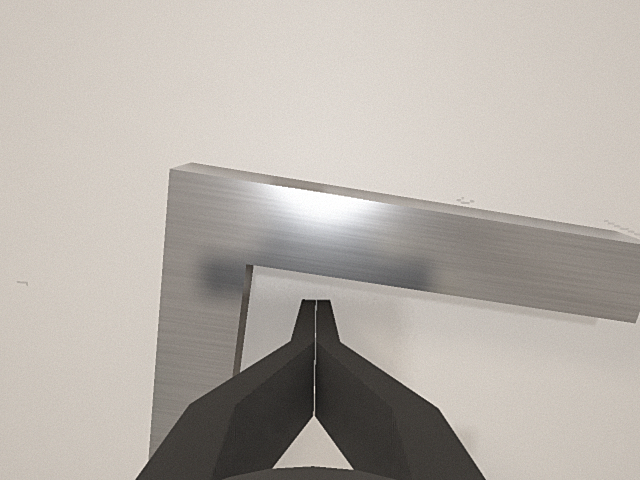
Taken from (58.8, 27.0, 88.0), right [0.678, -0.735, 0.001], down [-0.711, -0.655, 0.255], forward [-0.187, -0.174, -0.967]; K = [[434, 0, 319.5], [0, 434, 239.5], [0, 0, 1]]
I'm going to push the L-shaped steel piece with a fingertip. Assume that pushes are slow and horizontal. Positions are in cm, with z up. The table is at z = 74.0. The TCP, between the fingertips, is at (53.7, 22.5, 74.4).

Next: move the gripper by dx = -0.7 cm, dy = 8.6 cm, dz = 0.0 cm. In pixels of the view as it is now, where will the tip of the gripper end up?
(96, 174)

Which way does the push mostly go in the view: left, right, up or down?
left

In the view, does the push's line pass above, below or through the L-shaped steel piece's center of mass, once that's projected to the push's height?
Below it

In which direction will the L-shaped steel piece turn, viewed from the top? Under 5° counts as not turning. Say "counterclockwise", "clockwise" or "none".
clockwise

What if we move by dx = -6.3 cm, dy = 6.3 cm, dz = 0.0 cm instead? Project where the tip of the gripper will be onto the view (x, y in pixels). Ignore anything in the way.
(56, 341)

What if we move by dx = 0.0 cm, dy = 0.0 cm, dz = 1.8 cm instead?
(315, 359)
